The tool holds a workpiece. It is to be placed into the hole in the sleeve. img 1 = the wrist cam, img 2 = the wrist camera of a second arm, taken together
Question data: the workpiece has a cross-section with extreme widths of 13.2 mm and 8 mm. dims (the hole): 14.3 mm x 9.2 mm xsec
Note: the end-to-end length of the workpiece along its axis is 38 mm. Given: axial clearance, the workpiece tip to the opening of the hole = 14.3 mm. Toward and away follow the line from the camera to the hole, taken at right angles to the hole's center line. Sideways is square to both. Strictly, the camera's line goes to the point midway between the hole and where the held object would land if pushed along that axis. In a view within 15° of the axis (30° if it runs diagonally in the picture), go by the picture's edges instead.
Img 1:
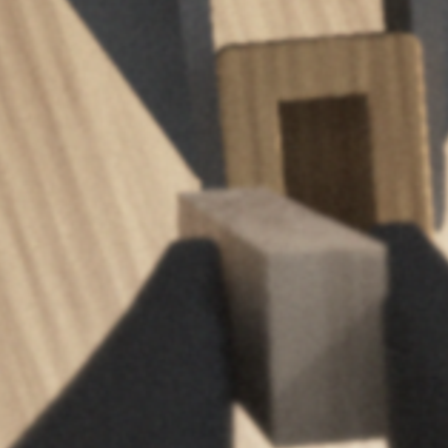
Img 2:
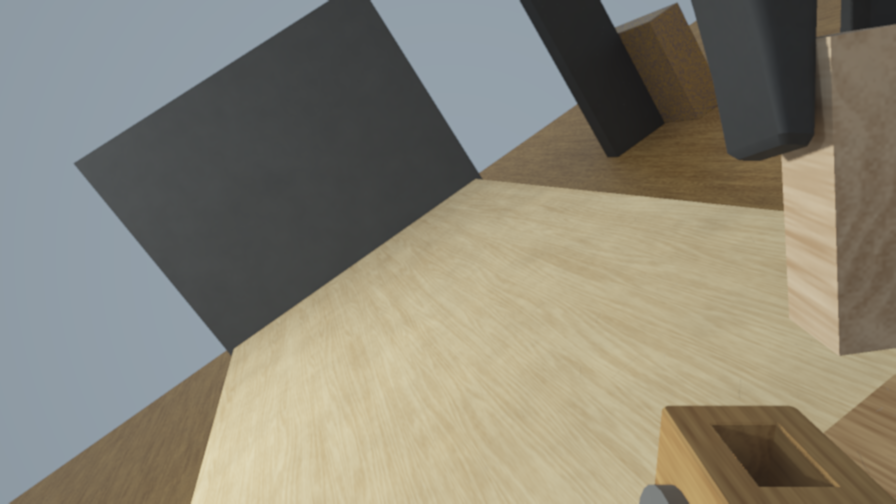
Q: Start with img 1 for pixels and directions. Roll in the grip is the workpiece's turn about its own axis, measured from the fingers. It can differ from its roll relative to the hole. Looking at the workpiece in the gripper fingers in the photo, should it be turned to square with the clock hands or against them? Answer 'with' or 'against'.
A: against
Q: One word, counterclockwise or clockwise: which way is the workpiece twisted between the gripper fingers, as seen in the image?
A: clockwise
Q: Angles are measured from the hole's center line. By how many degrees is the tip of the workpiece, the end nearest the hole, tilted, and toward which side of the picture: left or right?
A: 10° to the left
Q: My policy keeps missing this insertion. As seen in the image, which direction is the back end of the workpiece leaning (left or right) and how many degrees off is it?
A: Right, 10 degrees
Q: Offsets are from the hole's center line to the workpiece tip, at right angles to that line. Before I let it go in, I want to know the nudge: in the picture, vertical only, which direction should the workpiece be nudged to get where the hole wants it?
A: Up
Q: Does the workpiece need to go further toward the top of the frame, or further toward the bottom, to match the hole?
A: Further toward the top
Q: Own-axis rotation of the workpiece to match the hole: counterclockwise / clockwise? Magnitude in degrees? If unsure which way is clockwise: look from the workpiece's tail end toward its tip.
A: Counterclockwise, 3°
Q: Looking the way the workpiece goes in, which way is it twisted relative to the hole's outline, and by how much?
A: Clockwise, 3°
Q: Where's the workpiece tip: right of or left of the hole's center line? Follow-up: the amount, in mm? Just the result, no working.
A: Left, 10.7 mm
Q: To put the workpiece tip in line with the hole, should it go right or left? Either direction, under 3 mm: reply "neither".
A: Right
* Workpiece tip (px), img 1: [222, 261]
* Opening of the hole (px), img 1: [327, 168]
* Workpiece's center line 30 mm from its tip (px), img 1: [299, 324]
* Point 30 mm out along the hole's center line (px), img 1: [356, 204]
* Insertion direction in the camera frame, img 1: [-0.04, -0.10, 0.99]
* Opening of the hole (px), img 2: [768, 451]
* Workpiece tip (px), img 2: [843, 331]
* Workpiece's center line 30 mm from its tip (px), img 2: [837, 106]
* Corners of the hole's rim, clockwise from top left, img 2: [711, 423], [776, 423], [836, 485], [759, 485]
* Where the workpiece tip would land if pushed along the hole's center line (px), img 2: [827, 426]
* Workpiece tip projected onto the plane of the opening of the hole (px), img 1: [221, 239]
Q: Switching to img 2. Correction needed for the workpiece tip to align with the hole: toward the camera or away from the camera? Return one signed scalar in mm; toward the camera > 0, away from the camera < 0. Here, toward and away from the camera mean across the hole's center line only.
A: 11.2
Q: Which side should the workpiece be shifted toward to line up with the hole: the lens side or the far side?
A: the lens side
